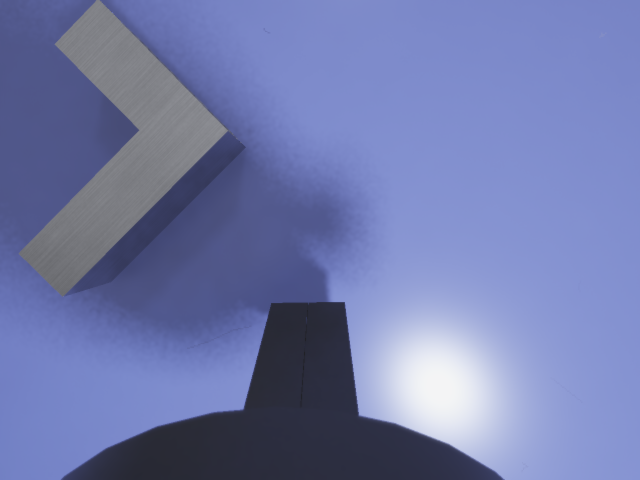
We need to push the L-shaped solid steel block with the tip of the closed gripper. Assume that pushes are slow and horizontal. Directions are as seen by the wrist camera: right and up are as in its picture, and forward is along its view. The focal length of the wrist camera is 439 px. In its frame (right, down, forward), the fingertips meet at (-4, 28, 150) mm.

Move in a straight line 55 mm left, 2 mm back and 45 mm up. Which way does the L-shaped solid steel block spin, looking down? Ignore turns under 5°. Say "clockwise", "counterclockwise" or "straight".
clockwise
